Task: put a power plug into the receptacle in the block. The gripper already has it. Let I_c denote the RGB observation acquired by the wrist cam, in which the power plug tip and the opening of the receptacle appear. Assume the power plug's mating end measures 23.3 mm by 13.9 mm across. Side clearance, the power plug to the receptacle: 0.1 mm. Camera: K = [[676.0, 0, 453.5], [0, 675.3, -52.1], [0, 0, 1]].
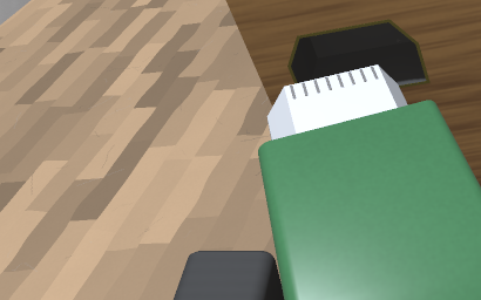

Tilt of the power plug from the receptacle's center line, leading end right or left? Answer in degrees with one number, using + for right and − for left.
-21

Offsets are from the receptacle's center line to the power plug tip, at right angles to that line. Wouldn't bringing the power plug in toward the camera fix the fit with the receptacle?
Yes

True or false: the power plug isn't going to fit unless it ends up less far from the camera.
True

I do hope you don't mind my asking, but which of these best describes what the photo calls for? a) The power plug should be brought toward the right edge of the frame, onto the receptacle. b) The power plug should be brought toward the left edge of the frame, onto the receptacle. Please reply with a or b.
a

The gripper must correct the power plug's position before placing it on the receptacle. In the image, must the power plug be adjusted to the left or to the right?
To the right

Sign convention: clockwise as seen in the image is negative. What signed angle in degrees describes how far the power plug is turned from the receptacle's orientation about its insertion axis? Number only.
-12

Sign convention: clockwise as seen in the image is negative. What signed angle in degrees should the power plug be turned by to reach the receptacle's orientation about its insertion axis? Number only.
12

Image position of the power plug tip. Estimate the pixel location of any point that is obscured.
(334, 105)

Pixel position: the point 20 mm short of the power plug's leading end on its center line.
(363, 188)

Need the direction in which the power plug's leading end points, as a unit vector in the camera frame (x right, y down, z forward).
[-0.36, -0.45, 0.82]

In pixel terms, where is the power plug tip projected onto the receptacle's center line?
(350, 84)

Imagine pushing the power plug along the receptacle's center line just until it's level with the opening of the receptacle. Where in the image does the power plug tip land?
(340, 81)

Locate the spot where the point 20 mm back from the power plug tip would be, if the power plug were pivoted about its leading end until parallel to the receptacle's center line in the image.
(314, 194)
